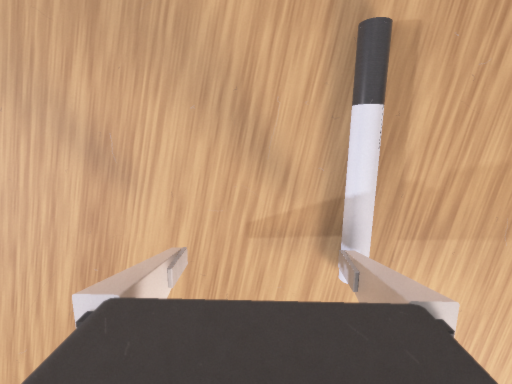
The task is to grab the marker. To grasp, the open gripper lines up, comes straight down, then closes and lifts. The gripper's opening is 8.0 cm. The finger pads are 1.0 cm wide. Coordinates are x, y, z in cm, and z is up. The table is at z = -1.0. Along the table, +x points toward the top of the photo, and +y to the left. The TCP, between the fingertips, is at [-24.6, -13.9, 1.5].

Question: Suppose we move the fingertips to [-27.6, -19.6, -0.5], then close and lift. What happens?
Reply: The fingers miss it, and close on air.
